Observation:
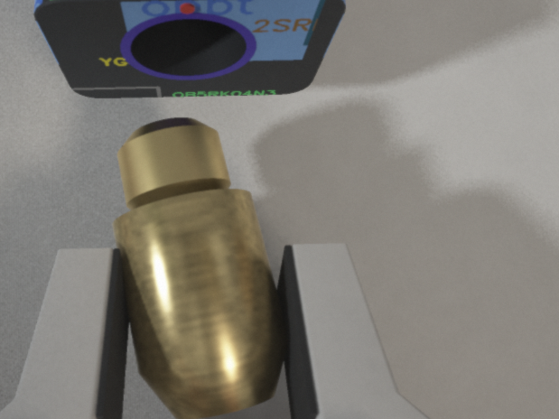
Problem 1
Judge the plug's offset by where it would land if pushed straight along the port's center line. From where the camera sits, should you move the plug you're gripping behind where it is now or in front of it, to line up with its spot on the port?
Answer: In front
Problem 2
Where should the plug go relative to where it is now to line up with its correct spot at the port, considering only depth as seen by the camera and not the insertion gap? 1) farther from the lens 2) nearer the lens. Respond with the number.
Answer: 2
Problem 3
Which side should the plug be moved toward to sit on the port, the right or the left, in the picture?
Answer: right
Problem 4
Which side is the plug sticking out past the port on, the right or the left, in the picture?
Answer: left
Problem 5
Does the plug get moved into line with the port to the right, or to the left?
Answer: right
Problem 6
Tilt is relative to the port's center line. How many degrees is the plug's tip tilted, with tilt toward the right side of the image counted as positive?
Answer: -11°
